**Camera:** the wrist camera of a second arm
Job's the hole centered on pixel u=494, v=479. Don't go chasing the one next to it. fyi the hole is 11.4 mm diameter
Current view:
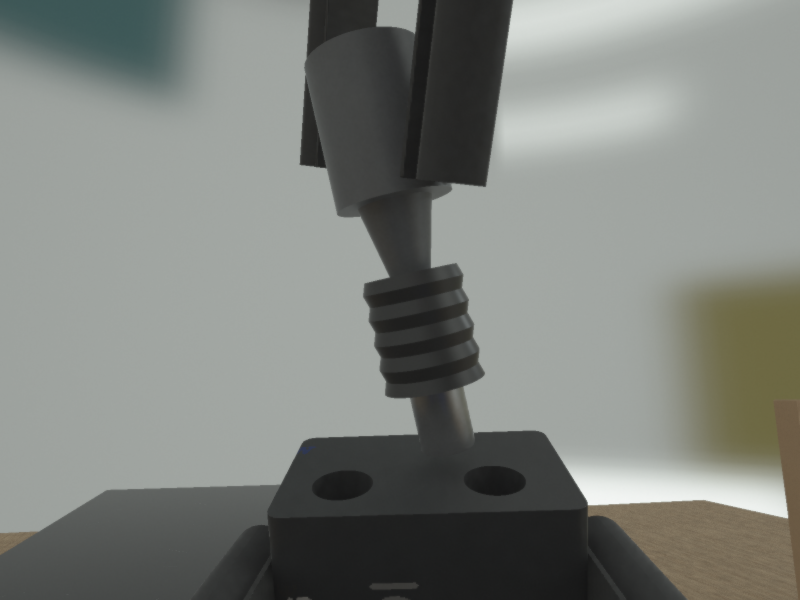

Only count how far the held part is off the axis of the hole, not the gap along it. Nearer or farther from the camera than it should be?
farther

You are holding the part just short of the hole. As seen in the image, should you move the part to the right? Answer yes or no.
Yes

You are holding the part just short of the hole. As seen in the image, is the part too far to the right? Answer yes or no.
No

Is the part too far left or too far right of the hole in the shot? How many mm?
Left, 8.5 mm

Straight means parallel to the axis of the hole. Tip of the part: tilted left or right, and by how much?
Right by 11°

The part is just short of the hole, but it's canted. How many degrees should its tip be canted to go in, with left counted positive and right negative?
+11°

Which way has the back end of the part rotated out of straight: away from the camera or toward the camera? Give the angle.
Away from the camera, 5°

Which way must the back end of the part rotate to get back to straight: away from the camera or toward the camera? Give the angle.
Toward the camera, 5°

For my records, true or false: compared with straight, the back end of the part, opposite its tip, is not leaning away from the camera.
False
